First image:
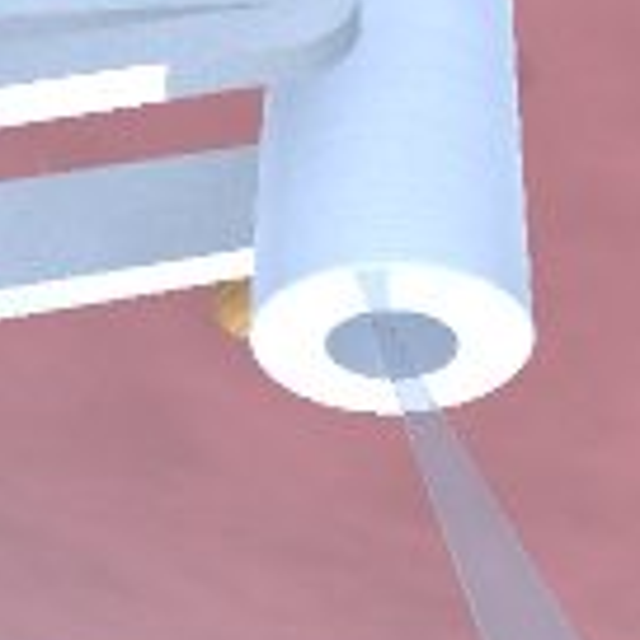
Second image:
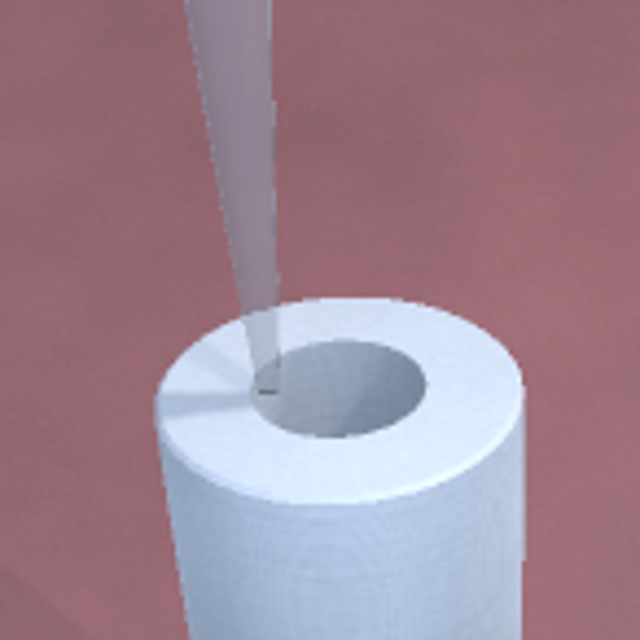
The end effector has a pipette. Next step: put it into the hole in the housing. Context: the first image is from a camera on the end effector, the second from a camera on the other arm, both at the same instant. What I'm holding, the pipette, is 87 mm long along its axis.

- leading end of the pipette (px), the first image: [380, 322]
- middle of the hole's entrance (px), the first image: [392, 346]
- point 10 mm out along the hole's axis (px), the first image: [393, 442]
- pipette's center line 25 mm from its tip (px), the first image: [489, 559]
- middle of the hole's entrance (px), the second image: [337, 386]
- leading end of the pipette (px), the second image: [269, 392]
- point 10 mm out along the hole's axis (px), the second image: [329, 263]
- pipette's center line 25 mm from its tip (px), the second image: [231, 34]
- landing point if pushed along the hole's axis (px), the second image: [269, 397]
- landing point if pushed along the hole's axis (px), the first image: [380, 318]
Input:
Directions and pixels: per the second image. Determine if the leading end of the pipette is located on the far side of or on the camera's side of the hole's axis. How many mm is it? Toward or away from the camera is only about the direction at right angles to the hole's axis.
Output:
camera's side, 1 mm
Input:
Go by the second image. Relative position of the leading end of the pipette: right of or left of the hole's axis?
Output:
left
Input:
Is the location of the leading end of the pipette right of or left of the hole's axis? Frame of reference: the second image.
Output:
left
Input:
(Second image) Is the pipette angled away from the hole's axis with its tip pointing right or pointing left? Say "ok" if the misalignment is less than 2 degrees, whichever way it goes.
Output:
ok
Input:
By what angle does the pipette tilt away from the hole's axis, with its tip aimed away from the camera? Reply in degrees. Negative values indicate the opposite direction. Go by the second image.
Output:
-19.7
